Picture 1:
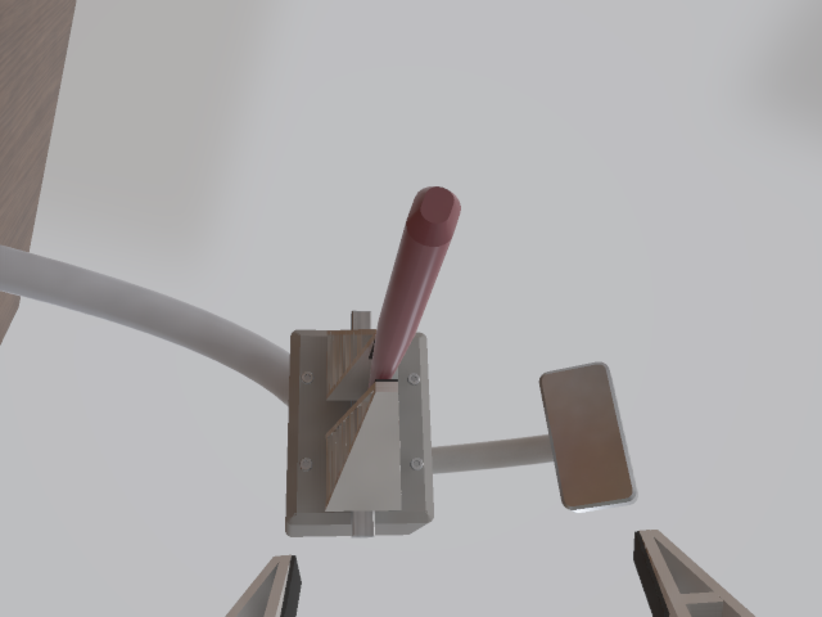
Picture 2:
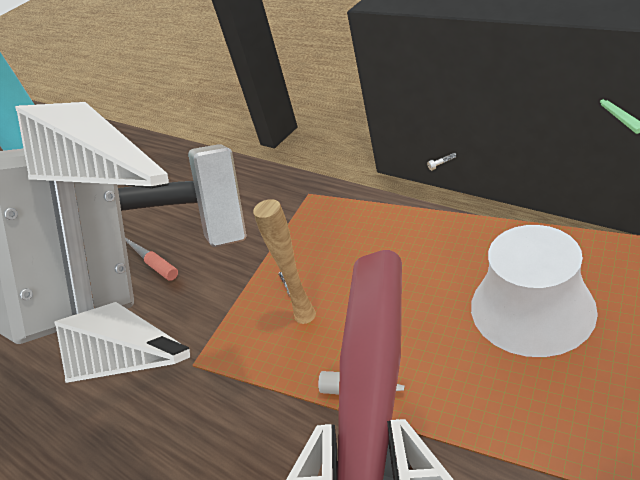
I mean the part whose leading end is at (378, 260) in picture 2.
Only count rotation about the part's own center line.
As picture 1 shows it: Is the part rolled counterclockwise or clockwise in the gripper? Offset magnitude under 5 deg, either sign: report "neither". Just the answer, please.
Clockwise
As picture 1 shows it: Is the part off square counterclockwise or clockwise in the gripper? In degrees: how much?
Clockwise, 19 deg
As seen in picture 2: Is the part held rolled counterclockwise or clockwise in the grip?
Counterclockwise
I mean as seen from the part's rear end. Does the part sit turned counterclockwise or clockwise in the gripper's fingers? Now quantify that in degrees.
Counterclockwise, 19 deg
